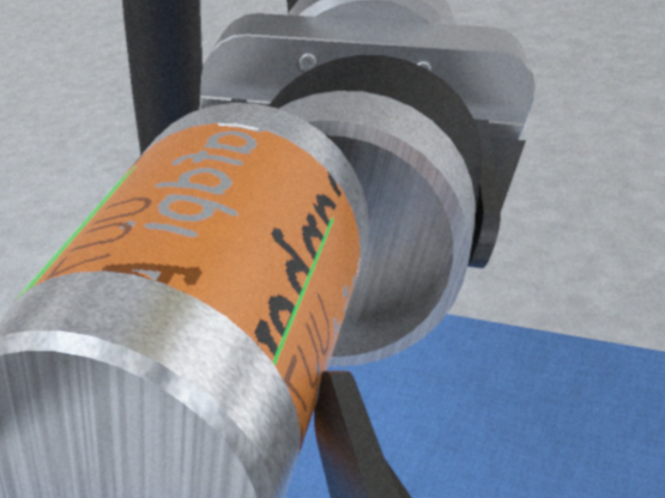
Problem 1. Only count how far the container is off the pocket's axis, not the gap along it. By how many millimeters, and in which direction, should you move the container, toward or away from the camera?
1.1 mm away from the camera
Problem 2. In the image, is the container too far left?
Yes
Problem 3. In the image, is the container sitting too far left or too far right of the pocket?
Left
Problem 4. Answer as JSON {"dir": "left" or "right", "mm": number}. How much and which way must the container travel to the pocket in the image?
{"dir": "right", "mm": 20.4}
